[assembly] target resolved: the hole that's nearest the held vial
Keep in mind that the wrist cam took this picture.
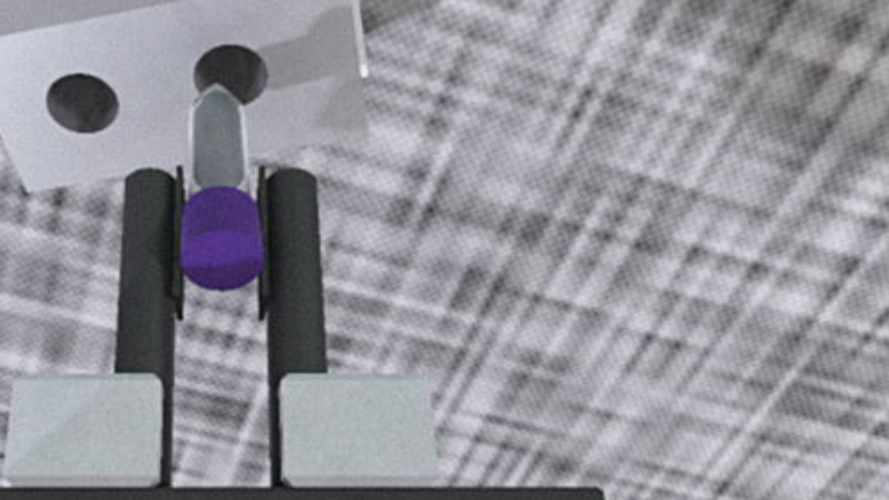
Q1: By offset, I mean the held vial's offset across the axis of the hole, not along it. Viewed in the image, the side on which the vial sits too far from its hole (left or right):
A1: Left

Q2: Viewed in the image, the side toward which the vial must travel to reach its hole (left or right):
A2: Right

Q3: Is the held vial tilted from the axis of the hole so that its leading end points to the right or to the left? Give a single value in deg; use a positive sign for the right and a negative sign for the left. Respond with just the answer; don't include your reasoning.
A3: -1.3

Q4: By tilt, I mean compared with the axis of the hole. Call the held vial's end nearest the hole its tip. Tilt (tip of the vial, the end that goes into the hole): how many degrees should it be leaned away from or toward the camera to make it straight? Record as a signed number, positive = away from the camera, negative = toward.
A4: -2.4°

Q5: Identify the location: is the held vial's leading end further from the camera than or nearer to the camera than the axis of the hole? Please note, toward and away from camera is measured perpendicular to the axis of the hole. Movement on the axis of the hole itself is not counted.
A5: further

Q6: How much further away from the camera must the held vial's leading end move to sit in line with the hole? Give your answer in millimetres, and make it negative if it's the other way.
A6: -1
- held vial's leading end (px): (215, 89)
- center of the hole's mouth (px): (230, 76)
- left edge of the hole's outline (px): (193, 77)
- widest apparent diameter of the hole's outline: 75 px
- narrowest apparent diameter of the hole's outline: 63 px
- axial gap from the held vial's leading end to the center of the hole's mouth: 2 mm
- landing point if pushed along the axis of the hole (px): (215, 82)
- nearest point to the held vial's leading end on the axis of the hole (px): (230, 83)
